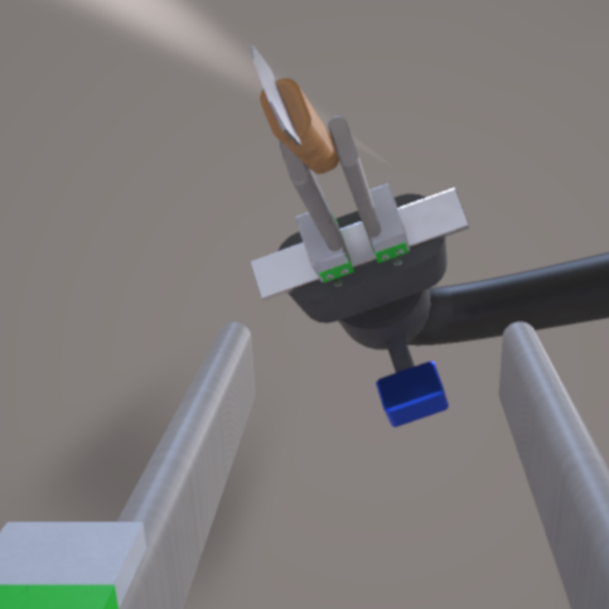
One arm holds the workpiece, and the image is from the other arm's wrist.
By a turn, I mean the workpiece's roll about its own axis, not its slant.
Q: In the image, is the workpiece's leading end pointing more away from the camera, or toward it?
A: Toward
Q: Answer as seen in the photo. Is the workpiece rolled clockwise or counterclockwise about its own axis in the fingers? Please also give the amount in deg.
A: 2 degrees counterclockwise
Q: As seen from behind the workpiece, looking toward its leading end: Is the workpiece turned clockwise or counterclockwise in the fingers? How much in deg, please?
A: 2 degrees clockwise
